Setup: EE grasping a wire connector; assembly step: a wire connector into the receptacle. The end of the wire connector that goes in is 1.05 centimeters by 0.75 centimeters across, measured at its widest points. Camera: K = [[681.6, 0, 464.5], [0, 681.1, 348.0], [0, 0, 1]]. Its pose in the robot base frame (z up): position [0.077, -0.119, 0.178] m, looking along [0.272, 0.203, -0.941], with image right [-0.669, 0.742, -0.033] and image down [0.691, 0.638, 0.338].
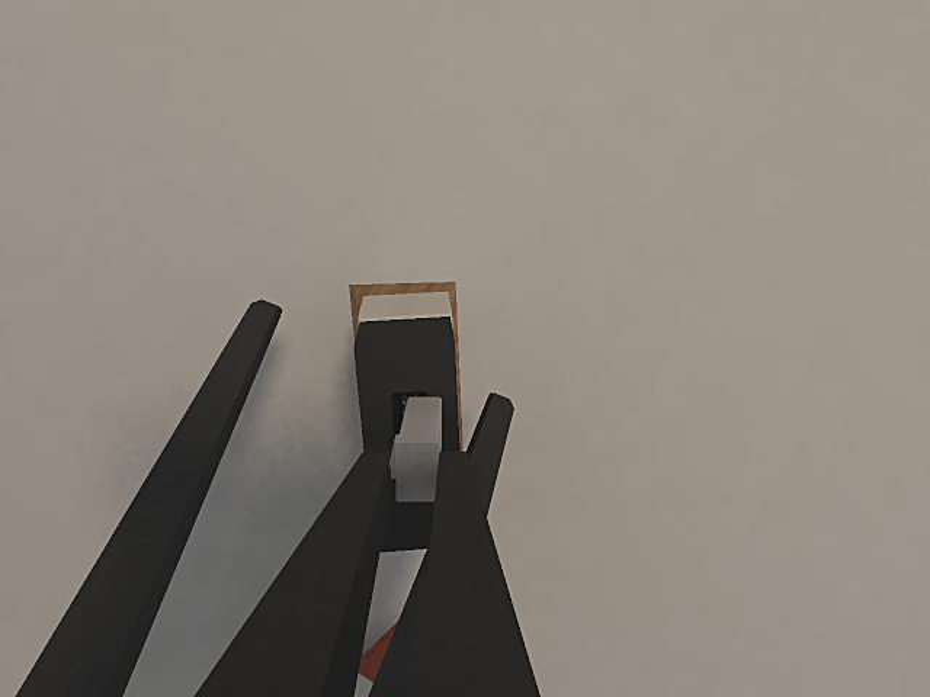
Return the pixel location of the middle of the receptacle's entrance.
[410, 414]
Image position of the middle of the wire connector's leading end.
[424, 418]
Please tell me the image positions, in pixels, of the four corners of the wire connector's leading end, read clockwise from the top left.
[407, 396], [441, 396], [442, 440], [408, 440]
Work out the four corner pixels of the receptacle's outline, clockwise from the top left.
[390, 393], [426, 390], [429, 435], [394, 438]
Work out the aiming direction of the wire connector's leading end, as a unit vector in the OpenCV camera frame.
[0.00, -0.29, 0.96]
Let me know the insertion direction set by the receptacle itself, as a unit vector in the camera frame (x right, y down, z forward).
[-0.07, -0.33, 0.94]
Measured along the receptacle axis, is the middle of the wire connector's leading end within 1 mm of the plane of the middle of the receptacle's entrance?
yes
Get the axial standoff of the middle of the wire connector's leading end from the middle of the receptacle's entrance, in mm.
1
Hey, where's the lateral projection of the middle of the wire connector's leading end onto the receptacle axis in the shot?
[410, 415]
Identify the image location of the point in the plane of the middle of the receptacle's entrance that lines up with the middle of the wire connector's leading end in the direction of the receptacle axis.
[424, 417]
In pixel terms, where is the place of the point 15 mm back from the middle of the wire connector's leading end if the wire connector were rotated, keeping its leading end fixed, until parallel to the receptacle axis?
[426, 451]
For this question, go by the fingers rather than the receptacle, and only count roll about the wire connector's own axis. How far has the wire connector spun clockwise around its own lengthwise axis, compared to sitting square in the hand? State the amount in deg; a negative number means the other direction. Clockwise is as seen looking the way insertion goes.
0.0
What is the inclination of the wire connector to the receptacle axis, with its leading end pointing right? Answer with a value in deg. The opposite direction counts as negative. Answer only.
4.2
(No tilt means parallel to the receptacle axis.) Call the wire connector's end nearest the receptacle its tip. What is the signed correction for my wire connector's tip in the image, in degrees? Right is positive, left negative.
-4.2°
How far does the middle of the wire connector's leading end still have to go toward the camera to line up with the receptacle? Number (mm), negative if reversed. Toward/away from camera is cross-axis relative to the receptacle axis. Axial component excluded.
1
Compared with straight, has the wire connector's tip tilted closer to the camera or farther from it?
Farther from the camera.
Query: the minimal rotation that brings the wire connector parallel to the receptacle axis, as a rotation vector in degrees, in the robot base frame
[-5, -1, 0]
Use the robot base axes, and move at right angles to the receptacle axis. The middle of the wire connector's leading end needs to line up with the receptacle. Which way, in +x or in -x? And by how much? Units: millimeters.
1 mm +x
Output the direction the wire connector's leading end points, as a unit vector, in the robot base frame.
[0.06, 0.01, -1.00]
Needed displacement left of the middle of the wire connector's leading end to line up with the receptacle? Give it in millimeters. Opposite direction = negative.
3
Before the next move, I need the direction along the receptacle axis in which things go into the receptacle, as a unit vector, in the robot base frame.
[0.07, -0.08, -0.99]
